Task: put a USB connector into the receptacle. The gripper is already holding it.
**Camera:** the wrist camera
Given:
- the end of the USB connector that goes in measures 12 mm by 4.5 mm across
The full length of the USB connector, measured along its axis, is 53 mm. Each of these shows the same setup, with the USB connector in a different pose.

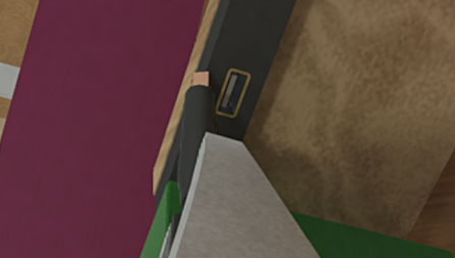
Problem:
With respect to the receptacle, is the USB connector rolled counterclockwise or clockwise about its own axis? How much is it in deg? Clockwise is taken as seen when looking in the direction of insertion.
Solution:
counterclockwise, 23°
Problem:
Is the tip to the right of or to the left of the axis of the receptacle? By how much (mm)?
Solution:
left, 8 mm
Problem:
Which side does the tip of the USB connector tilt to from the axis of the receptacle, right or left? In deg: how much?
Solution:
right, 6°
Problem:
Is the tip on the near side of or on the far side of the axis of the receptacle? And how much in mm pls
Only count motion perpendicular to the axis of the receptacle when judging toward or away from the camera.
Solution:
near side, 3 mm
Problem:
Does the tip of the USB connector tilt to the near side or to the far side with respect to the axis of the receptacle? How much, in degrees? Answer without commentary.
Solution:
near side, 6°
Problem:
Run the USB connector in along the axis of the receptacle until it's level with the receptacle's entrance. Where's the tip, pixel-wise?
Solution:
[202, 89]

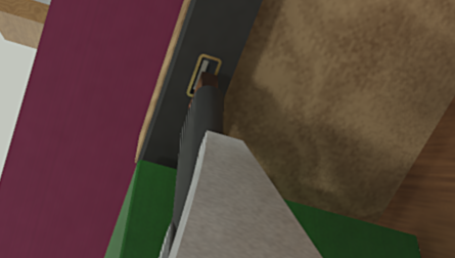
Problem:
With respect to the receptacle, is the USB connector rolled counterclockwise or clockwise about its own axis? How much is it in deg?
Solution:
0°
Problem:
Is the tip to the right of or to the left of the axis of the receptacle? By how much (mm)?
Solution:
0 mm
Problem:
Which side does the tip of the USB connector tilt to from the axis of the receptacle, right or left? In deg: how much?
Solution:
0°
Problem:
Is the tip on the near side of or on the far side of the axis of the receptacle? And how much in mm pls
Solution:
0 mm
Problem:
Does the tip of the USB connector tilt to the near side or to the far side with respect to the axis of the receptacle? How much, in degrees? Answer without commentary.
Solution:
0°
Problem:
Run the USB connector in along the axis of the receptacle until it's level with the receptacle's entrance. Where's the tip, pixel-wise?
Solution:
[203, 77]
